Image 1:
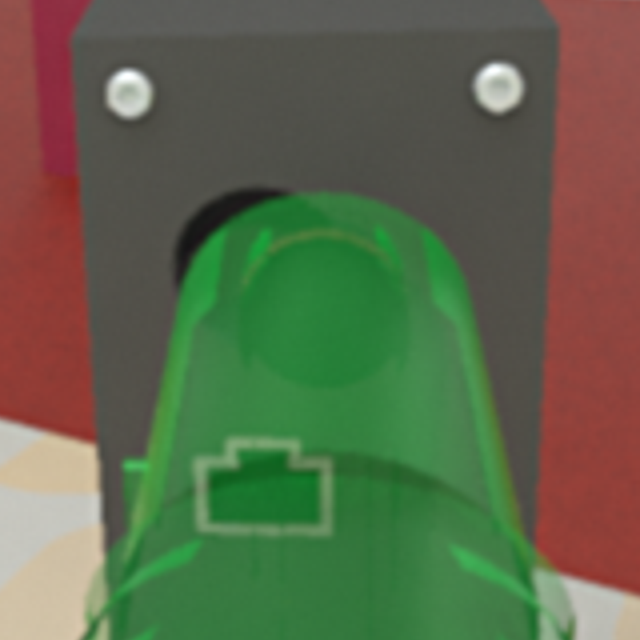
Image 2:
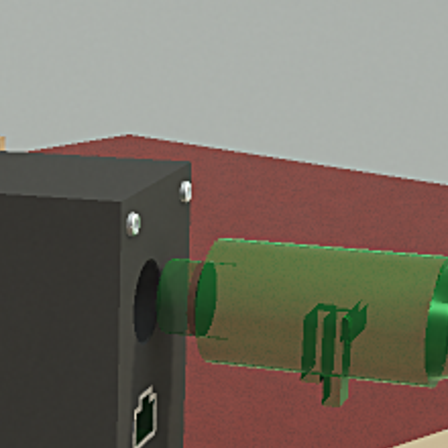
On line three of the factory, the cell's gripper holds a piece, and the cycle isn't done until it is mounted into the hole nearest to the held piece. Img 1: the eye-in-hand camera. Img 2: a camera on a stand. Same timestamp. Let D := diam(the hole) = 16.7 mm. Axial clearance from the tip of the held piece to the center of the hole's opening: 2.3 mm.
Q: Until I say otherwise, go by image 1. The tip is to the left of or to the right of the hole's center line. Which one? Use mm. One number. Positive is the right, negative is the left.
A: +6.3
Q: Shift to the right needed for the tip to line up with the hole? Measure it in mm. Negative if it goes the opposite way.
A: -6.3
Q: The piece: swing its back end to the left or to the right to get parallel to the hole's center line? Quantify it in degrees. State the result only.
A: 1 deg right
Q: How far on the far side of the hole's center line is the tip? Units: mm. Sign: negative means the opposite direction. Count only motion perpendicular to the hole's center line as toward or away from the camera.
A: -0.1
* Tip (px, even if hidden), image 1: (323, 278)
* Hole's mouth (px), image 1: (258, 269)
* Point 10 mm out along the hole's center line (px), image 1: (256, 311)
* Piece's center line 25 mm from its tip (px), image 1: (324, 401)
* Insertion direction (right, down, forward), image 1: [0.10, -0.34, 0.94]
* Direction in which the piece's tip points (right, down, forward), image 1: [0.12, -0.34, 0.93]
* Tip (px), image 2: (167, 295)
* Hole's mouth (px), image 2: (147, 301)
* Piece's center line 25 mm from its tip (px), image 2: (287, 307)
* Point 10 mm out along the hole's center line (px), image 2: (195, 306)
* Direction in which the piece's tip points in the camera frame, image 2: [-0.88, -0.12, 0.45]
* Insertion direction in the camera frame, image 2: [-0.89, -0.12, 0.44]
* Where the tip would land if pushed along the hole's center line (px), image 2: (157, 294)
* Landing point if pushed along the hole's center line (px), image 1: (322, 269)
